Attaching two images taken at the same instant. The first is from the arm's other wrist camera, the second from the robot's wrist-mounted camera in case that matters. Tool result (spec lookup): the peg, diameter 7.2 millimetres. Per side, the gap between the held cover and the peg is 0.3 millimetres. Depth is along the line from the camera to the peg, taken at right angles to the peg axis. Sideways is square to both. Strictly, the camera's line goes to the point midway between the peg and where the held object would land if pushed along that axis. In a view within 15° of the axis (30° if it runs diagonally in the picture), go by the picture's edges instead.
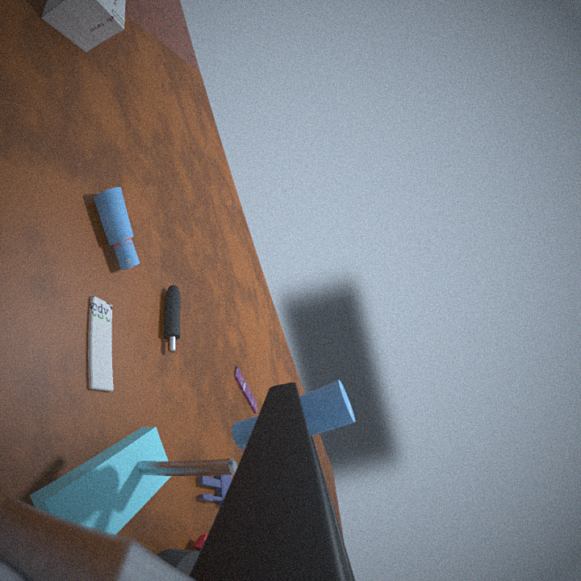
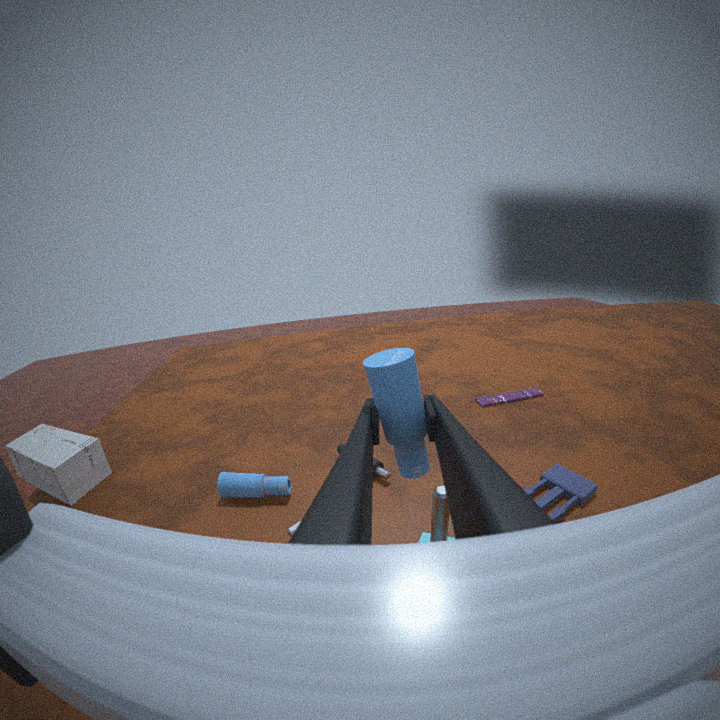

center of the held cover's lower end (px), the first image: [239, 435]
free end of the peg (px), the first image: [234, 466]
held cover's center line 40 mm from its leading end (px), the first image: [330, 407]
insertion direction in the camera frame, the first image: [-0.97, 0.24, 0.07]
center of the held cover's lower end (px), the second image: [414, 469]
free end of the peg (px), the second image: [442, 489]
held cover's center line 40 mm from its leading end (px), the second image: [392, 374]
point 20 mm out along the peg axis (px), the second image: [444, 444]
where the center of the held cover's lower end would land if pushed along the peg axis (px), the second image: [414, 478]
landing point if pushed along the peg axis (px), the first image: [229, 437]
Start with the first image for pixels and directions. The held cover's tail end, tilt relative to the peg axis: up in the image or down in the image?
up
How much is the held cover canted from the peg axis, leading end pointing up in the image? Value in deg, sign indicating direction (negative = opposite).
-7
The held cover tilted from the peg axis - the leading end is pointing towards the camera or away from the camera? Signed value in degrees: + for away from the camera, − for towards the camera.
+8
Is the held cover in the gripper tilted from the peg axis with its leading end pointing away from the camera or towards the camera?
away
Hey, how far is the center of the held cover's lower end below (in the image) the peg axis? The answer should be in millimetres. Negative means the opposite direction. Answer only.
-12.8
